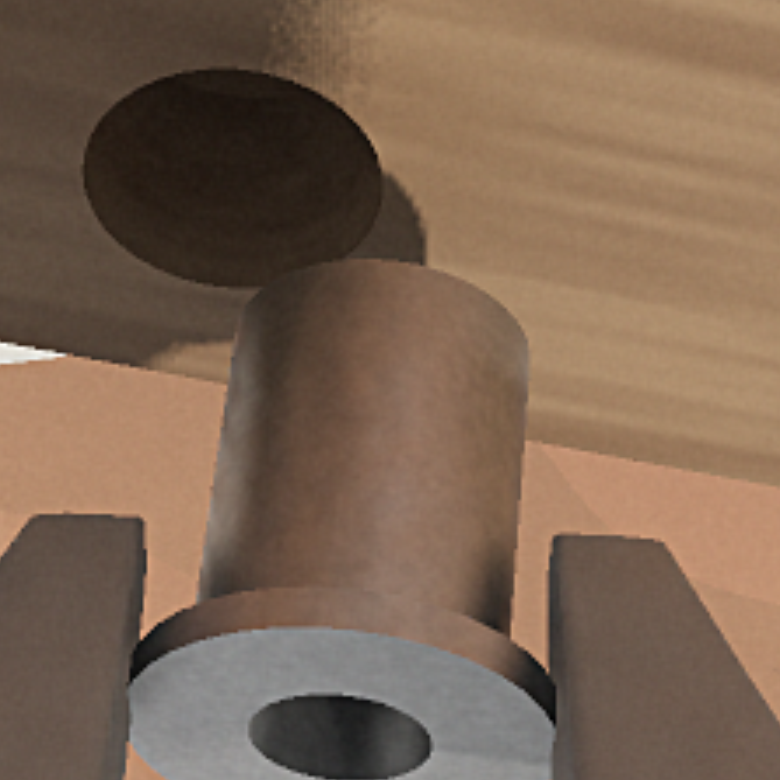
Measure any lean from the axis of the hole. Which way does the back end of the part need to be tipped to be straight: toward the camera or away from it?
The back end needs to be tipped toward the camera.
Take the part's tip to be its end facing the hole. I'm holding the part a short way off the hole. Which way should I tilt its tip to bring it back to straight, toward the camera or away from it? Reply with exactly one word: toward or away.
away
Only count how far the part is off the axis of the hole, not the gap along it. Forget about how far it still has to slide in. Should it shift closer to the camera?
Yes
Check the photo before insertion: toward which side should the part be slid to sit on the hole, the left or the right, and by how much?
The left, 8 mm
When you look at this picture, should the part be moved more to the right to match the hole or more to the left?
left
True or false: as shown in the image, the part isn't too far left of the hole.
True
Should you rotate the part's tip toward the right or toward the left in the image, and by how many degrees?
Toward the left, 3.4°
